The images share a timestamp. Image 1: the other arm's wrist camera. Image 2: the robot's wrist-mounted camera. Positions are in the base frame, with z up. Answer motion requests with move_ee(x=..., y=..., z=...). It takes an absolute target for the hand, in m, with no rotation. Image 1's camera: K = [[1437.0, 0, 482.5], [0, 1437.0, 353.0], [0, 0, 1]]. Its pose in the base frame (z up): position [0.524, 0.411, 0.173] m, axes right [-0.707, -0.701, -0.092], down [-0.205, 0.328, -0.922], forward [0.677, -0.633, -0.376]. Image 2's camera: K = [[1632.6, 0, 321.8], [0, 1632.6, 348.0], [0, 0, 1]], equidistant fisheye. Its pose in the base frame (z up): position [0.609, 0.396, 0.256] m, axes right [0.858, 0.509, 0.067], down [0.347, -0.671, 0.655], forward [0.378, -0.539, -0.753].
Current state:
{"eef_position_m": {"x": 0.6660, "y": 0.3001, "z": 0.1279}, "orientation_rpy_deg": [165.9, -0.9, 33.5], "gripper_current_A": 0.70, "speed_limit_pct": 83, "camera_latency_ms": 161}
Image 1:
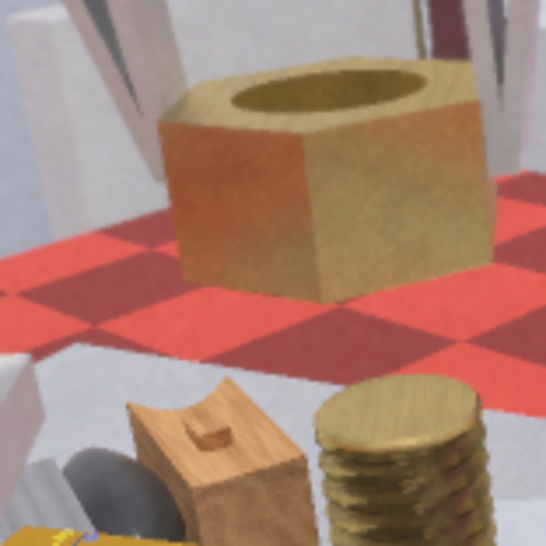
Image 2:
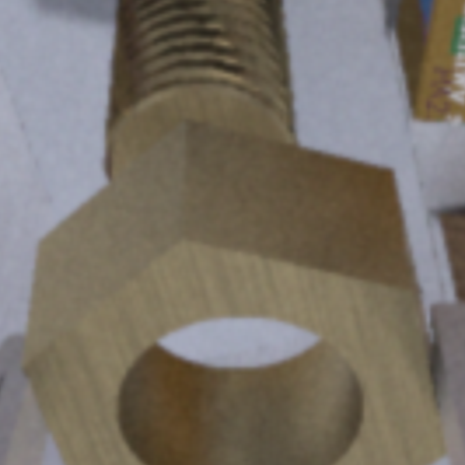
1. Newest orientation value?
[165.9, -0.9, 33.5]
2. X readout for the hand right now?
0.6660 m
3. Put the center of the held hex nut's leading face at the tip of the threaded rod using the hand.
move_ee(x=0.6630, y=0.2977, z=0.1049)
